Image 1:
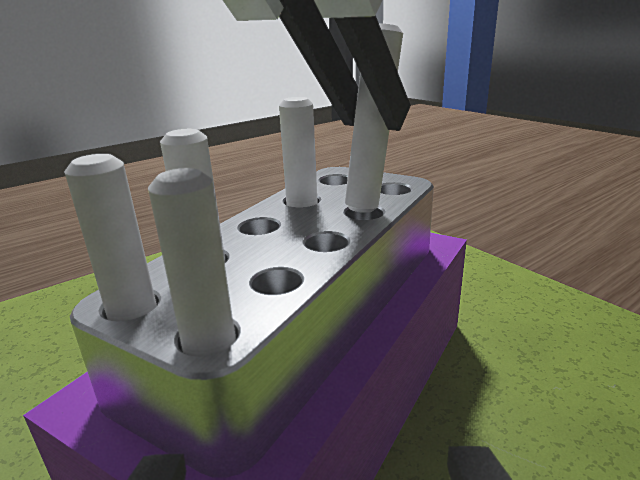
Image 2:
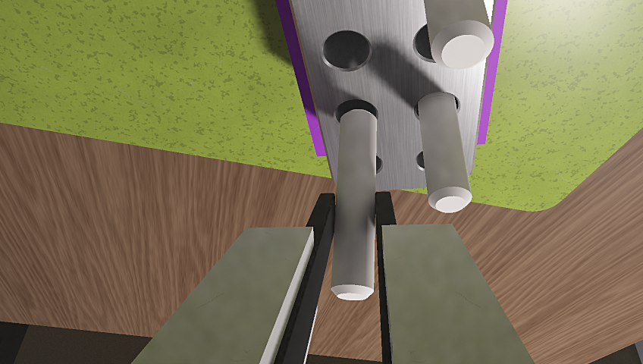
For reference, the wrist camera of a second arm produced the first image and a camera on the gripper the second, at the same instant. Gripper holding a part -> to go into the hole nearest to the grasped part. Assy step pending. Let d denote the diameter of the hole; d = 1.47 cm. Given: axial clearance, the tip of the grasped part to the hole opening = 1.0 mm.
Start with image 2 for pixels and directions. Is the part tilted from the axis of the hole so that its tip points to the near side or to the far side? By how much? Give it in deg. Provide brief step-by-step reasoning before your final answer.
If it were straight, the part would be seen about 46° from end-on
It's seen about 56° from end-on
Its tail end leans 56 - 46 = 10° to the far side, so its tip points to the near side
Answer: near side, 10 degrees
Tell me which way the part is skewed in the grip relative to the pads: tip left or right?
right
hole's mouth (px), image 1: (364, 211)
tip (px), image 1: (360, 209)
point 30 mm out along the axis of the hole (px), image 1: (364, 133)
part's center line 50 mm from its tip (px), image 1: (379, 71)
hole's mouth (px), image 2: (355, 115)
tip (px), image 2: (358, 116)
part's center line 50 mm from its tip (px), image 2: (353, 250)
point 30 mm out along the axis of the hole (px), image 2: (356, 182)
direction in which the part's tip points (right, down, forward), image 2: [0.06, -0.90, 0.44]
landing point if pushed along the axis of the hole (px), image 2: (358, 114)
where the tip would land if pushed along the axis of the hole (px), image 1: (360, 211)
